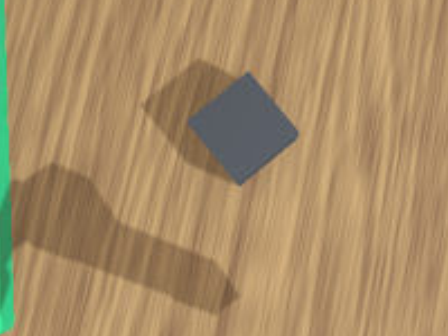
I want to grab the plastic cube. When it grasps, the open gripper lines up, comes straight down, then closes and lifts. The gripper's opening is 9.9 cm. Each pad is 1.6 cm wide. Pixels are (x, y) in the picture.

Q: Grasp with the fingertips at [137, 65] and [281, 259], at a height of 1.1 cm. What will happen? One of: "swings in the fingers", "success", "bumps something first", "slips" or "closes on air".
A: success
